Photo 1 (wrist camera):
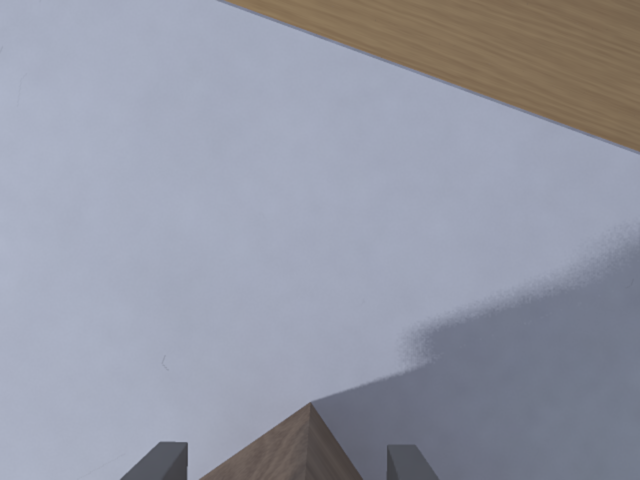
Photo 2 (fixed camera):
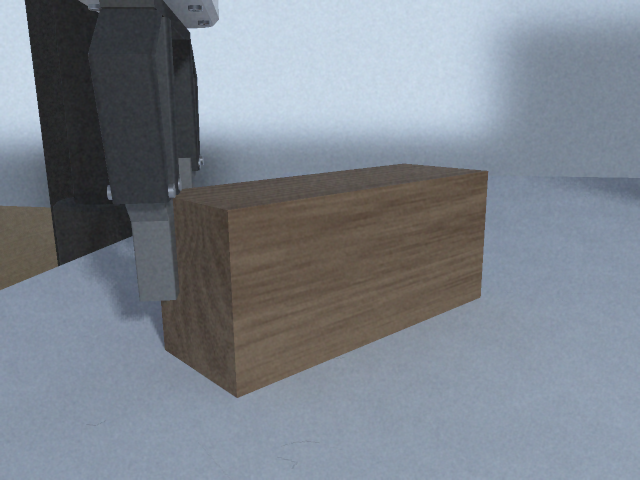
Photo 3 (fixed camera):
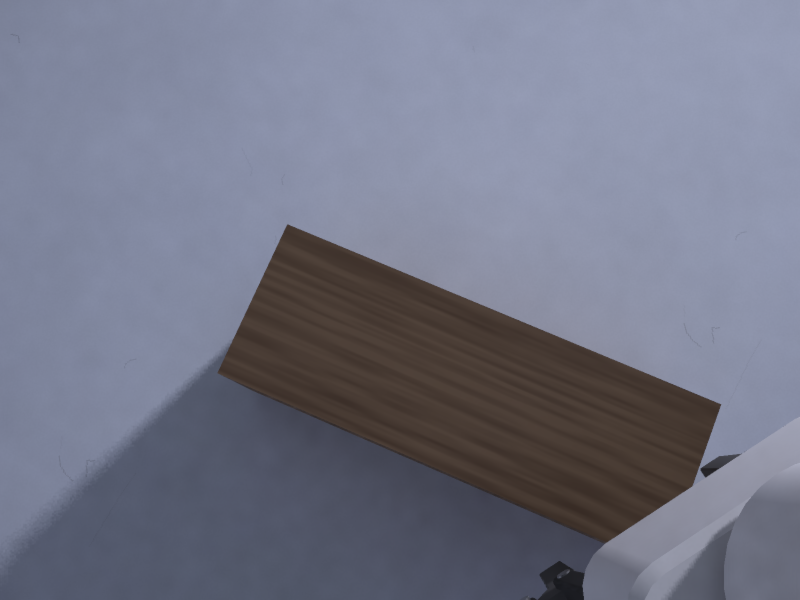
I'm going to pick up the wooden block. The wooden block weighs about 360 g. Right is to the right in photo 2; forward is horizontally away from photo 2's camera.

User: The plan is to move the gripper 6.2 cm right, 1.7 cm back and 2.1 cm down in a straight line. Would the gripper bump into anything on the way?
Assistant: Yes.
